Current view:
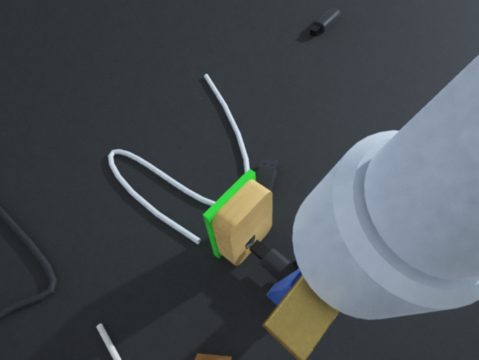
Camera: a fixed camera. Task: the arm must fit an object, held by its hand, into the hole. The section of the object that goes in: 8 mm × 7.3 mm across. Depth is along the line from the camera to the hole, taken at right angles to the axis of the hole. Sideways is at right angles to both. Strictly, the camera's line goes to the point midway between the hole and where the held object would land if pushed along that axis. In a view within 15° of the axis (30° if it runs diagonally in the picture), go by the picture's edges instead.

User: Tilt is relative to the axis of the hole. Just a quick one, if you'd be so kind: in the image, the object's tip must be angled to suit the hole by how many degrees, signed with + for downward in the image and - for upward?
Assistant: +3°
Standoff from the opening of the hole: 2.5 mm
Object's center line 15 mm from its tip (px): (269, 259)
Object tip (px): (253, 245)
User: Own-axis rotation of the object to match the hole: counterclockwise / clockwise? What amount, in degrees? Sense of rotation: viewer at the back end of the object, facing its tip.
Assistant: Hard to tell from this view: probably between 23° clockwise and 17° counterclockwise. I'd look again from closer, or from another side.
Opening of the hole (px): (250, 242)
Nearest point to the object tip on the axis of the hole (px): (253, 244)
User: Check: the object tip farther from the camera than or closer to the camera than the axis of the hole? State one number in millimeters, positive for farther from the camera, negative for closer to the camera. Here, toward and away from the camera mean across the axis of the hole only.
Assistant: 1.4
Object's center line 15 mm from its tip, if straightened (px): (270, 258)
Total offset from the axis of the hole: 1.5 mm
